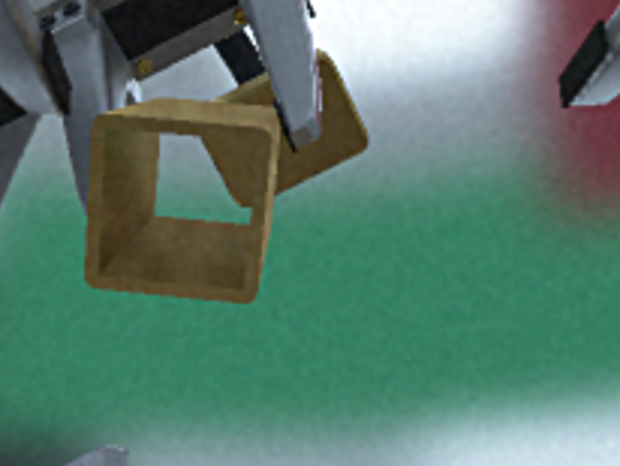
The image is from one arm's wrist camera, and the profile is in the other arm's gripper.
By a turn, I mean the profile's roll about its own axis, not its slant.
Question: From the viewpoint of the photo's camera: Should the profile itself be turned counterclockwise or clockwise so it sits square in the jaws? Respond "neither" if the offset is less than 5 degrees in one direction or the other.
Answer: counterclockwise
